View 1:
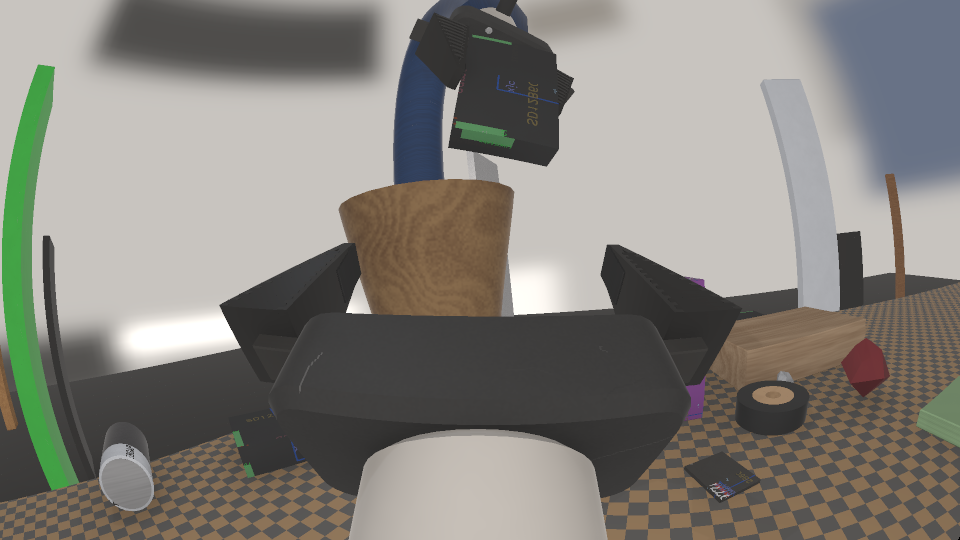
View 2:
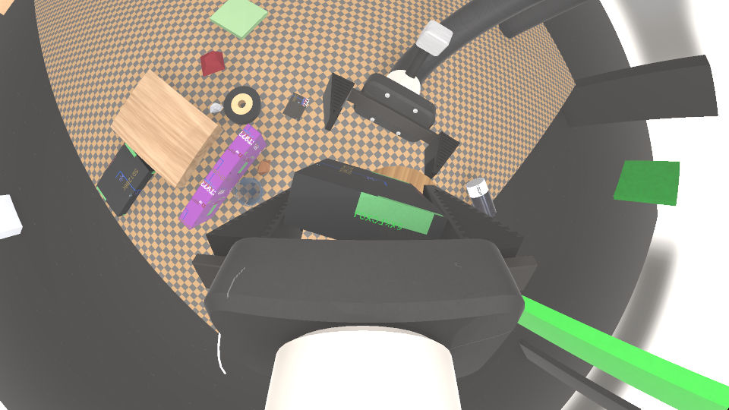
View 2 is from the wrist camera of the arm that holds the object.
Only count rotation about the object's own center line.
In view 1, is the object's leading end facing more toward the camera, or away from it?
toward

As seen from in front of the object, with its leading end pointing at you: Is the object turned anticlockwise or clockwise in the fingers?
anticlockwise

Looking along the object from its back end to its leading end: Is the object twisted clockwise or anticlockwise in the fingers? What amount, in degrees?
clockwise, 17°
